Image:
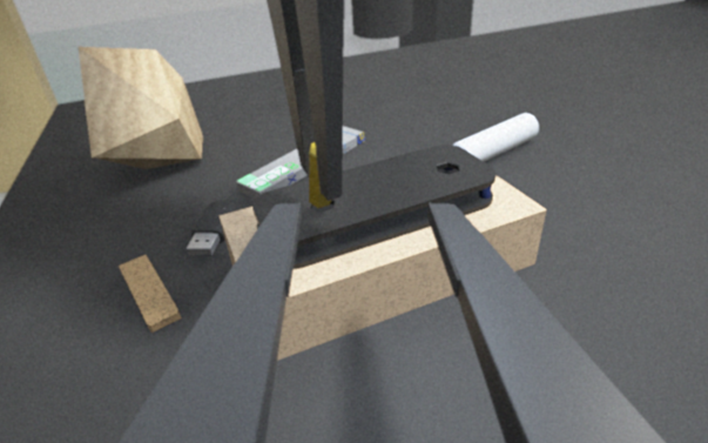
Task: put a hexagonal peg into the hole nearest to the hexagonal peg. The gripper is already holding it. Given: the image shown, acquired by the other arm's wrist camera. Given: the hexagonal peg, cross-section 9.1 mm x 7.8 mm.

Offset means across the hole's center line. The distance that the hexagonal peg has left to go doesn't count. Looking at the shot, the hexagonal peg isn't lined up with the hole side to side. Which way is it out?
Left

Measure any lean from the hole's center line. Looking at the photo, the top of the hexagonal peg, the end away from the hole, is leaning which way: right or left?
right

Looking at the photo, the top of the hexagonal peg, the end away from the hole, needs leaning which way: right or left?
left

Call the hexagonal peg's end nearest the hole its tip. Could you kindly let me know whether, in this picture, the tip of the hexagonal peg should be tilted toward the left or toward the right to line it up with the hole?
The tip should be tilted toward the right.

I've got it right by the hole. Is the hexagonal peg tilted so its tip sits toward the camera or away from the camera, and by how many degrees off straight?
Tip away from the camera, 21°

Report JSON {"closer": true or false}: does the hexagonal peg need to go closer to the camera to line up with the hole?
{"closer": false}
